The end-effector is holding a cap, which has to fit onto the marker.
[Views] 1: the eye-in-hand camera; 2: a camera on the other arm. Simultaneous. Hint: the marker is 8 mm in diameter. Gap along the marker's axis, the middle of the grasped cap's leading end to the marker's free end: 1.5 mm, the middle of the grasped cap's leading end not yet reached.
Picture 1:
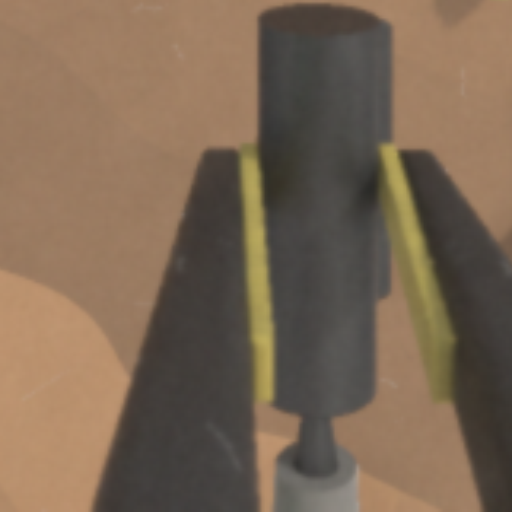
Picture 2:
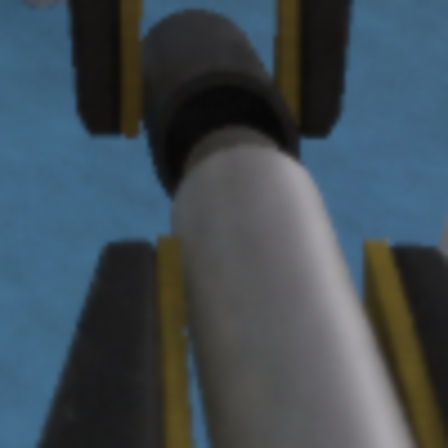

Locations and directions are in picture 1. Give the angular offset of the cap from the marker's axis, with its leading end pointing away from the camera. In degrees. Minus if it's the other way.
-6.8
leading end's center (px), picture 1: [315, 390]
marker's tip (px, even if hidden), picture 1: [316, 406]
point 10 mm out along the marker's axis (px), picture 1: [317, 298]
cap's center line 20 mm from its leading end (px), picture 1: [317, 161]
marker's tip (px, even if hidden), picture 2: [228, 154]
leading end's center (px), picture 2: [226, 147]
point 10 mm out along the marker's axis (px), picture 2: [216, 112]
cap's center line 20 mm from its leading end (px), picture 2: [205, 99]
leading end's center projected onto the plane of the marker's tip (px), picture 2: [227, 154]
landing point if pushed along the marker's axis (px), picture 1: [315, 406]
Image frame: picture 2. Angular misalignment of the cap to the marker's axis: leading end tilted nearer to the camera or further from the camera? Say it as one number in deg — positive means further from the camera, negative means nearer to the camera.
-6.6
